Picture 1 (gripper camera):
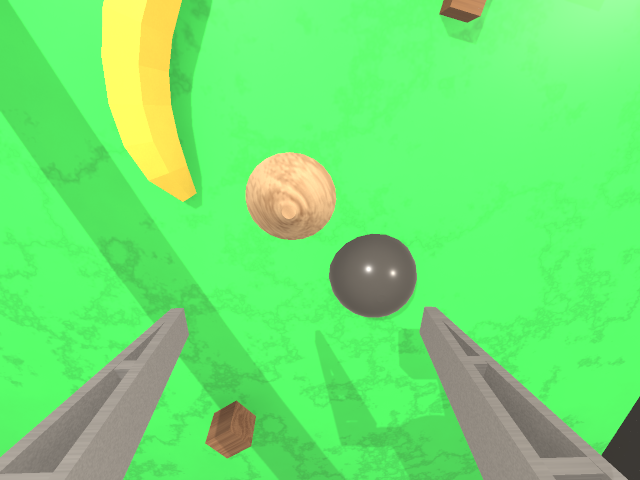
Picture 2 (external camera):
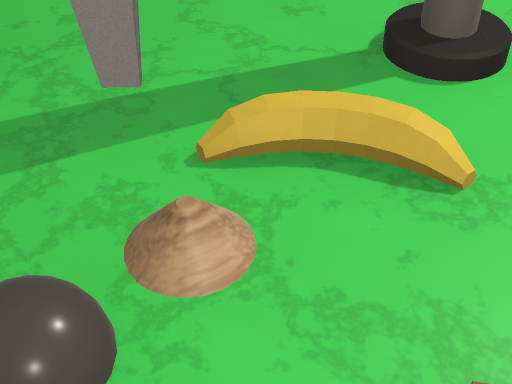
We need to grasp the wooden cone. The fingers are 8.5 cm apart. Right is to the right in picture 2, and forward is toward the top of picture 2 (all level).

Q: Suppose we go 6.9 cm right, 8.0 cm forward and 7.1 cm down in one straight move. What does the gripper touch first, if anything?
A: Nothing
